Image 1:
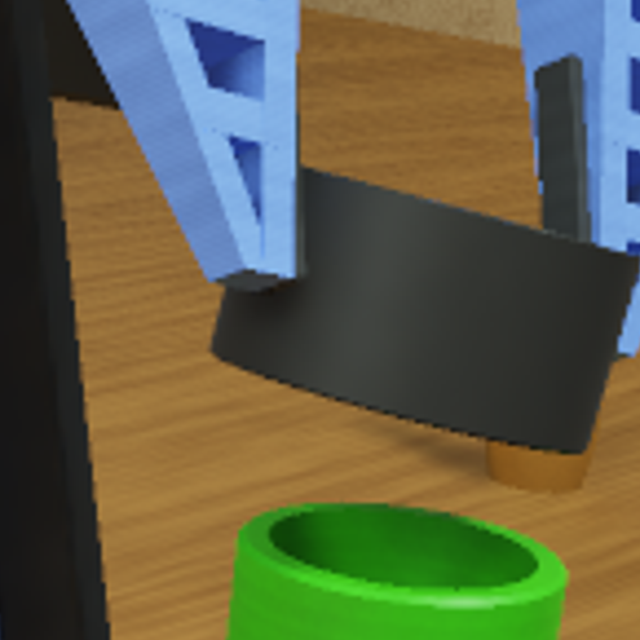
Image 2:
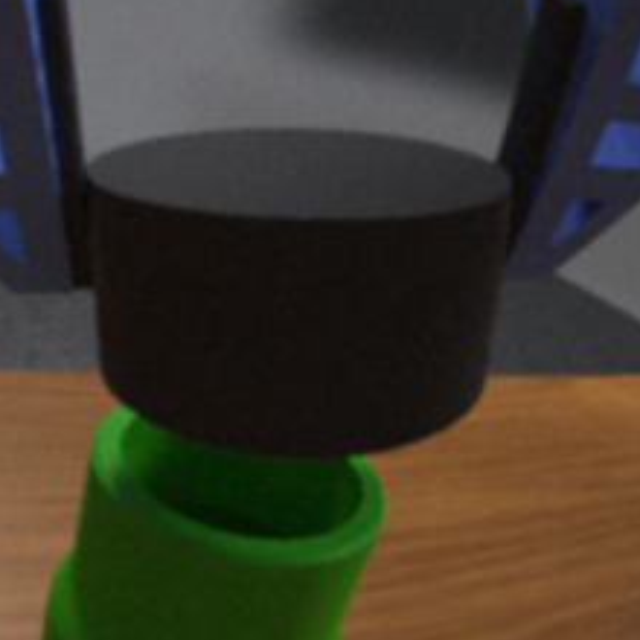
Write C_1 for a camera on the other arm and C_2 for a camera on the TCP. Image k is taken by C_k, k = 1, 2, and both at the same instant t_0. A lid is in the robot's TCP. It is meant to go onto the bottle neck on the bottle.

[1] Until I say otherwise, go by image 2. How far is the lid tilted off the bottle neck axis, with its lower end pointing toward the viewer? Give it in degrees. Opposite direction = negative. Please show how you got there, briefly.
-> If it were straight, the lid would be seen about 68° from end-on
It's seen about 64° from end-on
Its top leans 68 - 64 = 4° toward the viewer, so its lower end points away from the viewer
So: -4
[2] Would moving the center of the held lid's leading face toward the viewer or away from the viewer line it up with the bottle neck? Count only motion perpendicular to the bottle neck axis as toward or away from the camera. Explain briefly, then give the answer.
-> Image 2: lower end at [293, 354], bottle neck at [243, 461]
Image 1: lower end at [397, 402], bottle neck at [403, 547]
Let g be the gap along the axis, d the offset away from image 2's camera, and s the offset to the right in image 2
s ≈ 1.5 mm
In image 2 it looks 9.0 mm out along the axis: 0.86 g + 0.51 d - 0.01 s = 9.0
In image 1 it looks 10.9 mm out along the axis: 0.96 g - 0.24 d - 0.13 s = 10.9
Solving: g = 11.2 mm, d = -1.3 mm
So: Away
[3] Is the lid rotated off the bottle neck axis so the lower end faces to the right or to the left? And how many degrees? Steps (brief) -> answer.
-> Lower end at [293, 354]
10 mm back along its center line: [297, 229]
If it were straight, that would be at [324, 230]
The difference has a component of 26.4 px to the left
At about 13.63 px/mm, that's 26.4 / 13.63 = 1.9 mm
Its top leans asin(1.9 / 10) = 11° that way, so its lower end points to the right
So: 11 deg right
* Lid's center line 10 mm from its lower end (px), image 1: [432, 272]
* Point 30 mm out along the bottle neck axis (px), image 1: [456, 156]
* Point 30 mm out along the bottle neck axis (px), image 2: [331, 107]
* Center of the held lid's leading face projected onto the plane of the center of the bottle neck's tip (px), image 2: [258, 474]
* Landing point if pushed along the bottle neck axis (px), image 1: [378, 543]
